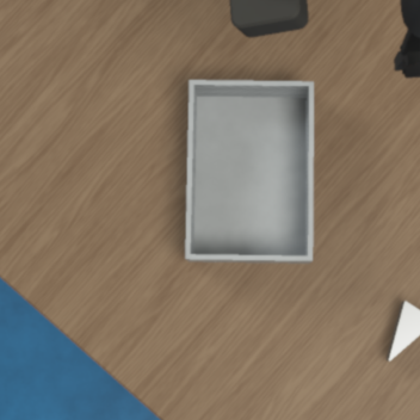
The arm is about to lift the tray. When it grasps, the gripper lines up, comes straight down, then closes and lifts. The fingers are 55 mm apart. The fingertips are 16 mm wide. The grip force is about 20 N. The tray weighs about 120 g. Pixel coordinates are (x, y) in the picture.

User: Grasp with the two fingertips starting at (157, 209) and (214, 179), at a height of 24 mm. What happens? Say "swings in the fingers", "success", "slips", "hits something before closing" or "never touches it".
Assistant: success
